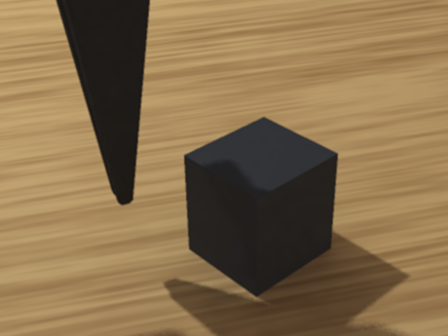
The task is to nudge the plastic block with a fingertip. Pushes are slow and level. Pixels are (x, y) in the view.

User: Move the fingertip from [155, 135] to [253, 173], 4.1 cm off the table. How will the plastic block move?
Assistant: It slides along with almost no turn.
